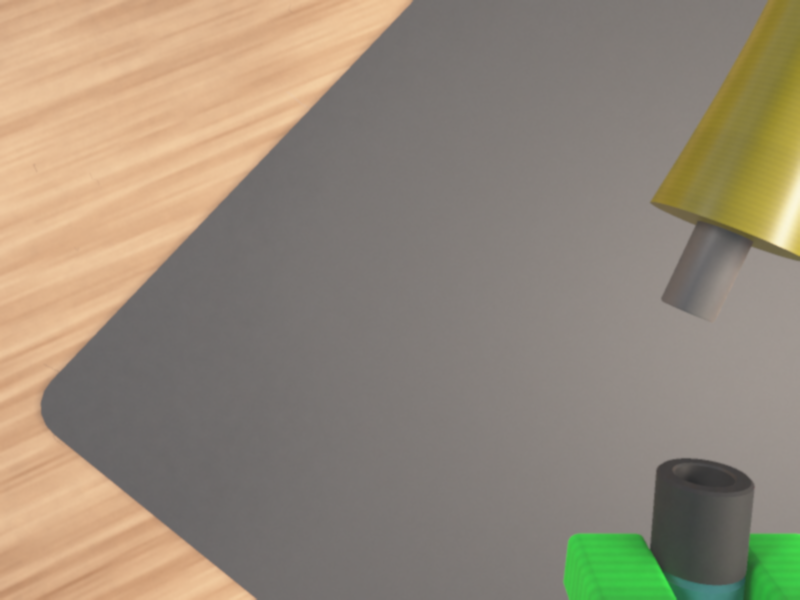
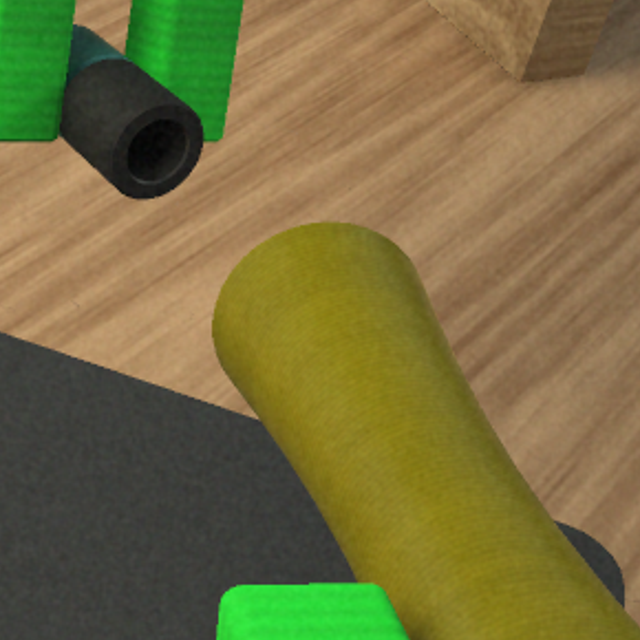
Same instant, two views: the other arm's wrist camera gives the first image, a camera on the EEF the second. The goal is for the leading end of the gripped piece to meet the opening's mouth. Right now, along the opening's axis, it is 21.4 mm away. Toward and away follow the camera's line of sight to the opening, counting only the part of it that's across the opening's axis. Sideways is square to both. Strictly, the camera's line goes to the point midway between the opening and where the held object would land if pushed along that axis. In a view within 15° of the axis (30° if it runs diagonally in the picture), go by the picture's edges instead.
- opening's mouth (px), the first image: [704, 474]
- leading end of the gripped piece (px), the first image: [686, 311]
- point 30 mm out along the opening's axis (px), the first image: [725, 248]
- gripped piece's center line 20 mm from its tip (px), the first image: [756, 167]
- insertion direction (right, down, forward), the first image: [-0.02, 0.99, 0.16]
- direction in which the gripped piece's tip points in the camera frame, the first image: [-0.37, 0.91, 0.17]
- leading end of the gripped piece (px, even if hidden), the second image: [288, 266]
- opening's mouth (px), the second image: [157, 151]
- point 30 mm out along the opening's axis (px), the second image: [319, 290]
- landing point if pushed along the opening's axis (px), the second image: [177, 171]
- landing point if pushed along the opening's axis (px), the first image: [673, 467]
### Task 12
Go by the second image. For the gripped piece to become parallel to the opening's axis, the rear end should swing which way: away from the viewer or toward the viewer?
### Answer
away
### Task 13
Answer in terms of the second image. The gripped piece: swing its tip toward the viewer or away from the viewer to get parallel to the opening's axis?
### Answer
toward
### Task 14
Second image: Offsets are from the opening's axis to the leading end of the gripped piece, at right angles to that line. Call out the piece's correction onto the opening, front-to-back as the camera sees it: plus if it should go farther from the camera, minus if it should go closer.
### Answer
-4 mm
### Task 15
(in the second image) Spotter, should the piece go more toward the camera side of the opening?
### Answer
Yes
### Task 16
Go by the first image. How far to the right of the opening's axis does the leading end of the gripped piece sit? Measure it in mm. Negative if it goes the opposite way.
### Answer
-4
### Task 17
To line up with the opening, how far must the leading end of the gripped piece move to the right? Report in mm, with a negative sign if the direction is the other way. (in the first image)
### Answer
+4
